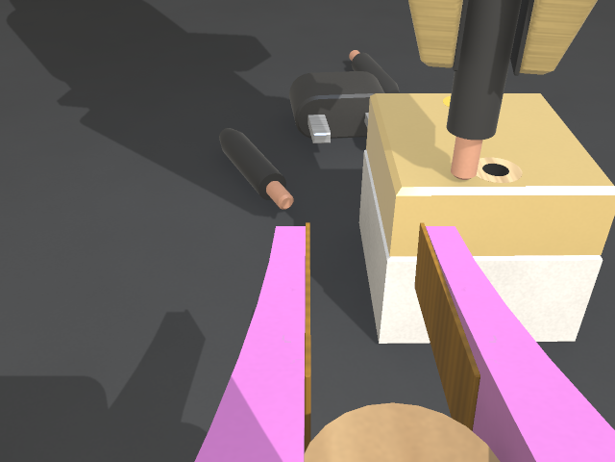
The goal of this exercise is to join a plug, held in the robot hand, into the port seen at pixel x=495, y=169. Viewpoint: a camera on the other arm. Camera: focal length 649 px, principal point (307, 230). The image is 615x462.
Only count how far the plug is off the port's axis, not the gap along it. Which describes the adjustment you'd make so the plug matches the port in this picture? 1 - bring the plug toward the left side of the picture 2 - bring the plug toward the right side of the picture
2

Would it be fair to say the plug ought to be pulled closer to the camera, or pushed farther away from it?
pushed

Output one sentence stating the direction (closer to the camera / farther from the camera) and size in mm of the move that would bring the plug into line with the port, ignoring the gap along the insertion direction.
Move it 6.3 mm farther from the camera.

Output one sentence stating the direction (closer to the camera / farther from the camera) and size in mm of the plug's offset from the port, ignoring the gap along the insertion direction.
The plug is 6.3 mm closer to the camera.
